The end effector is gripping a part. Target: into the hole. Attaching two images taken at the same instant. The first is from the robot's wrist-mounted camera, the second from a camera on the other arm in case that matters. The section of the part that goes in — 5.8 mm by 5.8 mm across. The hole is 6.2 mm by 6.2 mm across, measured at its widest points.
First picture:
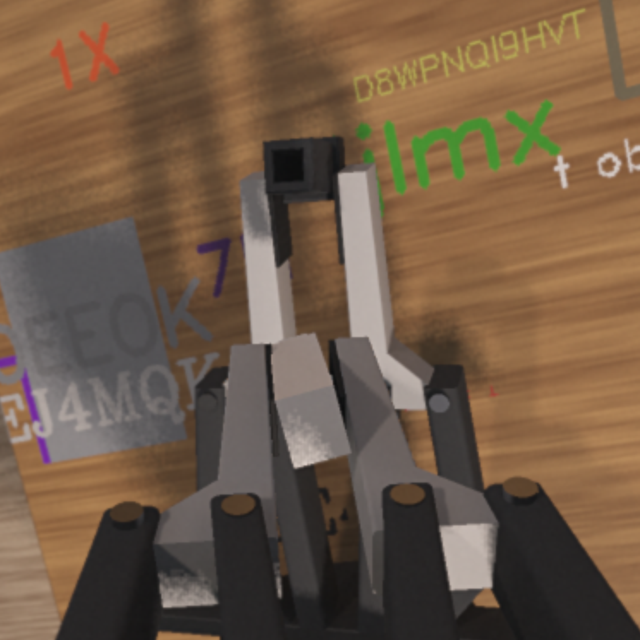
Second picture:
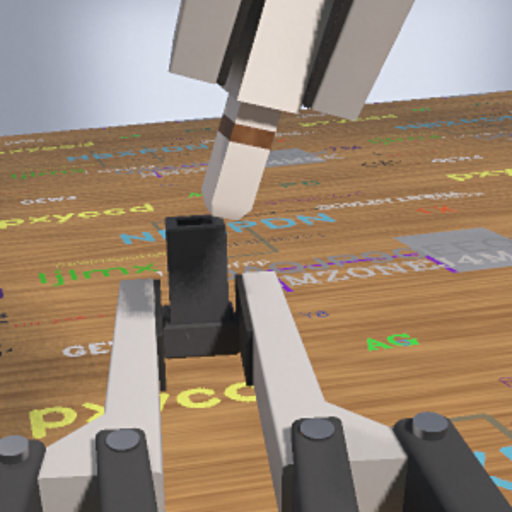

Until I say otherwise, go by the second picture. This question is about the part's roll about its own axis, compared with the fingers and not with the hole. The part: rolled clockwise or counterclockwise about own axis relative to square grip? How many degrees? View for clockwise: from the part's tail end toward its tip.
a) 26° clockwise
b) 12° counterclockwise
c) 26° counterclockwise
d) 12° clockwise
b
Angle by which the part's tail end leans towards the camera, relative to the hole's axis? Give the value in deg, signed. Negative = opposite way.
+4
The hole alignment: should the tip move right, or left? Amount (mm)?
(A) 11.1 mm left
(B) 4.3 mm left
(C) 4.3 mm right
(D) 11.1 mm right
B
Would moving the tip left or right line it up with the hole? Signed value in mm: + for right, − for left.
-4.3
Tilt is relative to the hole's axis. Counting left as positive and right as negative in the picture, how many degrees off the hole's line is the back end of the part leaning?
-18°
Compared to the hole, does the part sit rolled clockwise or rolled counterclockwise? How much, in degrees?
12° counterclockwise
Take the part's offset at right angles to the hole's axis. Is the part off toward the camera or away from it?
toward
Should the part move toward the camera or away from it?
away
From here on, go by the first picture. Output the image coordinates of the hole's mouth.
(288, 165)
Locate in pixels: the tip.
(295, 348)
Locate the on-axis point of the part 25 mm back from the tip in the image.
(302, 376)
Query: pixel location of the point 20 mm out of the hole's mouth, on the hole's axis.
(258, 160)
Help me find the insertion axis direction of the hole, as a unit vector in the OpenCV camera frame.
[0.31, -0.21, 0.93]
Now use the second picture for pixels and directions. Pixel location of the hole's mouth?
(194, 221)
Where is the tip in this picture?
(221, 213)
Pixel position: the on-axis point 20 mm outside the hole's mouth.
(189, 107)
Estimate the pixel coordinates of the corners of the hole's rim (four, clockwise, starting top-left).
(176, 218), (210, 216), (212, 223), (177, 225)
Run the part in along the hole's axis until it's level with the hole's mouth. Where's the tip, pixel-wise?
(223, 275)
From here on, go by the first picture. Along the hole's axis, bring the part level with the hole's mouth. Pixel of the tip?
(307, 343)
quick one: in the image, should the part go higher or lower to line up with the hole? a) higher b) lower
a
